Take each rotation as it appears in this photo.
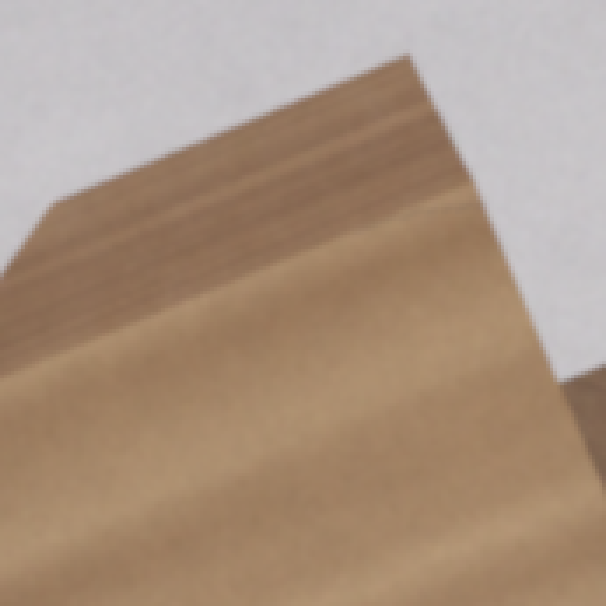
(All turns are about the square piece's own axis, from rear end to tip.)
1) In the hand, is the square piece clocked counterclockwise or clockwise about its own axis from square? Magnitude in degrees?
counterclockwise, 23°
